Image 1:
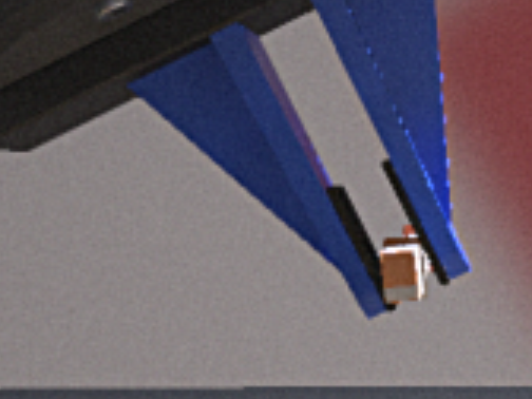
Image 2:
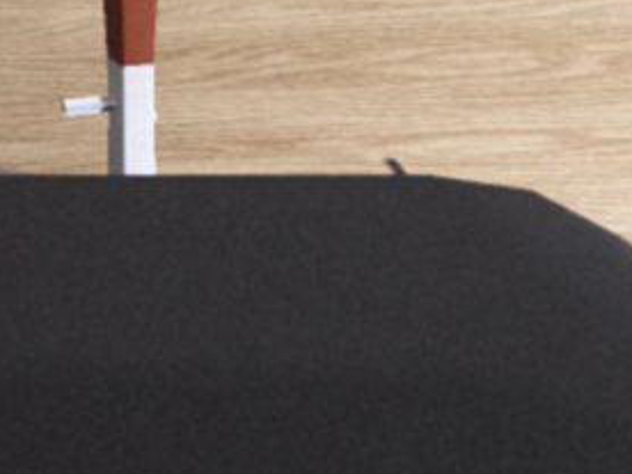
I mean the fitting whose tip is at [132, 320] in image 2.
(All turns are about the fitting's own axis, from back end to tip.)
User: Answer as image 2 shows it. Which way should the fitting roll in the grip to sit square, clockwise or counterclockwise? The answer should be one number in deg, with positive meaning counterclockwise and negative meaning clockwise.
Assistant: -20.2

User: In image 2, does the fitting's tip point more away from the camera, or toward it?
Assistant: Away

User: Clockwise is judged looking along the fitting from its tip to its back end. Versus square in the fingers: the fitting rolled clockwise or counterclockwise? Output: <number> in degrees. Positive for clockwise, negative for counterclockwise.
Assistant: 20.2
